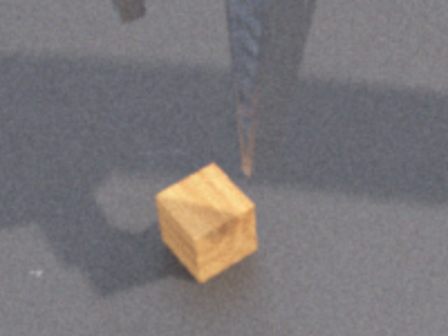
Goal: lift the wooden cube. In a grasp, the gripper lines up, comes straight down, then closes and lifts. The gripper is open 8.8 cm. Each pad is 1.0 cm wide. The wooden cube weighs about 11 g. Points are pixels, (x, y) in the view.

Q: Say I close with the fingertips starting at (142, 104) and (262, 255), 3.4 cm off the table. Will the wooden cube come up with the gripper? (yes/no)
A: no
